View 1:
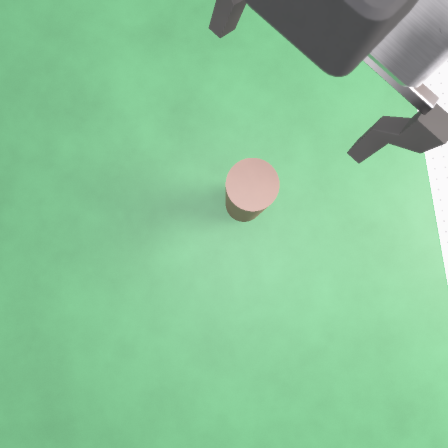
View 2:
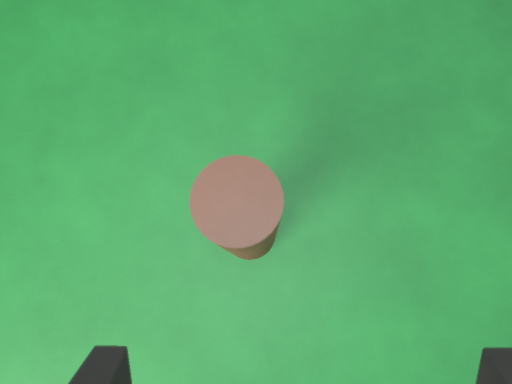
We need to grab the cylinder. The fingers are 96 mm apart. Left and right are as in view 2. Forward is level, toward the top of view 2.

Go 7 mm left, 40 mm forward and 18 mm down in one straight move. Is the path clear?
Yes
